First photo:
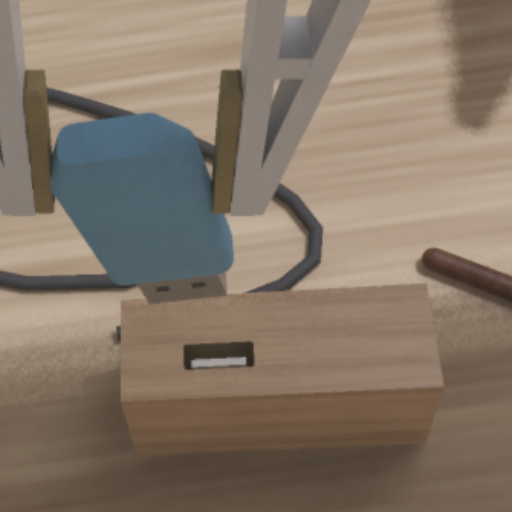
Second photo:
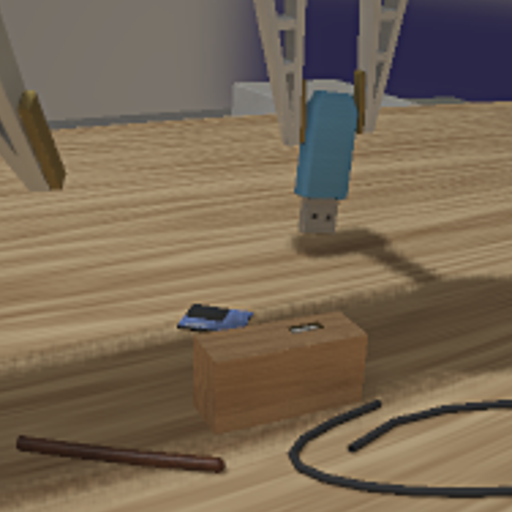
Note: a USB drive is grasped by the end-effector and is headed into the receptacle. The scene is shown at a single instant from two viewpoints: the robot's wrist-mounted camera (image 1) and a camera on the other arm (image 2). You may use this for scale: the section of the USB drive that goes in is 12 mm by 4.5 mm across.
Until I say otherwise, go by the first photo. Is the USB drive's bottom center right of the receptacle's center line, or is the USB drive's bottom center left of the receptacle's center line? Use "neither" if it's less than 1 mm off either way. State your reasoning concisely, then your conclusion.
Bottom at (187, 286), receptacle at (218, 355)
Gap along the axis ≈ 32.7 mm
Pushed straight in, it lands at (199, 375)
Its miss has a component of 21.3 px left
Scale that way ≈ 5.68 px/mm
Offset = 21.3 / 5.68 = 3.8 mm
Final answer: Left
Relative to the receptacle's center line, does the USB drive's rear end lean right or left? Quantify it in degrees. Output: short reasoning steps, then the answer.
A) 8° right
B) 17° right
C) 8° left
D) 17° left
Bottom at (187, 286)
30 mm back along its center line: (142, 201)
If it were straight, that would be at (171, 173)
The difference has a component of 31.8 px left
At about 7.87 px/mm, that's 31.8 / 7.87 = 4.0 mm
Its rear end leans asin(4.0 / 30) = 8° that way, so its bottom points right
Final answer: C
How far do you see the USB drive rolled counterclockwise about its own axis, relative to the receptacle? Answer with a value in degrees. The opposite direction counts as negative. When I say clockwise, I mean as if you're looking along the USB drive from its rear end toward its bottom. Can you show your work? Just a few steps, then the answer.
Across its bottom, its midline runs from (148, 291) to (226, 282)
Matched to the receptacle, that would run from (148, 291) to (226, 282)
So it's rolled about 0°
Final answer: 0
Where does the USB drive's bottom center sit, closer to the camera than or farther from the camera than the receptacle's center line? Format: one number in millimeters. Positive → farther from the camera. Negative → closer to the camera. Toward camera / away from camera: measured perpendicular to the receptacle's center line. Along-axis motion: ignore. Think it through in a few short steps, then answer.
The first photo: bottom at (187, 286), receptacle at (218, 355)
The second photo: bottom at (316, 232), receptacle at (305, 327)
Let g be the gap along the axis, d the offset away from the first photo's camera, and s the offset to the right in the first photo
s ≈ -3.8 mm
In the first photo it looks 10.6 mm out along the axis: 0.42 g + 0.91 d + 0.02 s = 10.6
In the second photo it looks 31.5 mm out along the axis: 0.9 g - 0.37 d - 0.25 s = 31.5
Solving: g = 32.6 mm, d = -3.3 mm
Final answer: -3.3
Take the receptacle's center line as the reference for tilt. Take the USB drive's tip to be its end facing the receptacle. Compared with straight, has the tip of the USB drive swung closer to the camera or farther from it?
farther
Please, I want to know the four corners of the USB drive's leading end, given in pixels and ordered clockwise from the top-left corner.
(147, 277), (225, 268), (227, 296), (148, 305)
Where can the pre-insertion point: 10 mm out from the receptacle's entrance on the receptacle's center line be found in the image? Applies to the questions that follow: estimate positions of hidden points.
(216, 330)
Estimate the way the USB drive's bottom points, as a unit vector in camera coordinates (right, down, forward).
[0.23, 0.41, 0.88]
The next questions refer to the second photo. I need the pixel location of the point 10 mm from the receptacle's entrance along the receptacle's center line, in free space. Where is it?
(307, 300)
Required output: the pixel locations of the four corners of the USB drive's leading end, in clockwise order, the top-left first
(297, 230), (328, 231), (335, 234), (303, 233)
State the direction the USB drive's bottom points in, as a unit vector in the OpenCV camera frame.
[-0.13, 0.98, 0.12]
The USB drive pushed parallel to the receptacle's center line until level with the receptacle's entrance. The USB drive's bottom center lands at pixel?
(309, 321)
